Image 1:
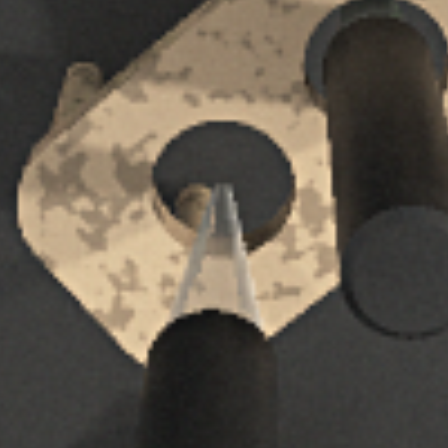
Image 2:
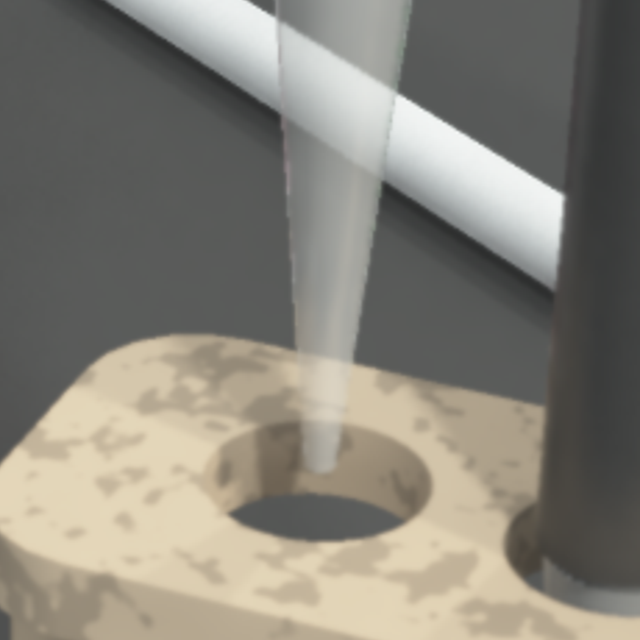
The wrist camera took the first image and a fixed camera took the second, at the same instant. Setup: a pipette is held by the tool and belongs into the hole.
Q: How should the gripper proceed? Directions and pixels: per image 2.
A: It's lined up and straight, so guide it straight in.
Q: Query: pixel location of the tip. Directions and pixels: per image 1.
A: (221, 192)
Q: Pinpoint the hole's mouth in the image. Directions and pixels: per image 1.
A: (222, 189)
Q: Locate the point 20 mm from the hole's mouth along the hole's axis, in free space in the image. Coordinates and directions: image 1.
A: (218, 258)
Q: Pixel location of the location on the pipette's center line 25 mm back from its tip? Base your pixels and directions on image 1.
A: (216, 280)
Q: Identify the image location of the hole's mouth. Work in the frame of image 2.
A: (318, 479)
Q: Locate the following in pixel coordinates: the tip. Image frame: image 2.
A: (319, 464)
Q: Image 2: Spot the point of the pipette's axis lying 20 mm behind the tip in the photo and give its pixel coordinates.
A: (332, 213)
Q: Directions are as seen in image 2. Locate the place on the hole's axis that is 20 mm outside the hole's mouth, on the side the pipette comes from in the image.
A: (330, 229)
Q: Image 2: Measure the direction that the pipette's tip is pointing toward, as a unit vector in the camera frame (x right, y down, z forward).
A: [-0.05, 0.86, 0.50]
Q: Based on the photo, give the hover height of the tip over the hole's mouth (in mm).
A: 1.2
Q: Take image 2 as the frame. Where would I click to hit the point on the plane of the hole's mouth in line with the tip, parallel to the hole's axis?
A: (318, 479)
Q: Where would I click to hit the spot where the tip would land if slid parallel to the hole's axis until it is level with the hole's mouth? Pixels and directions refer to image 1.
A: (222, 188)
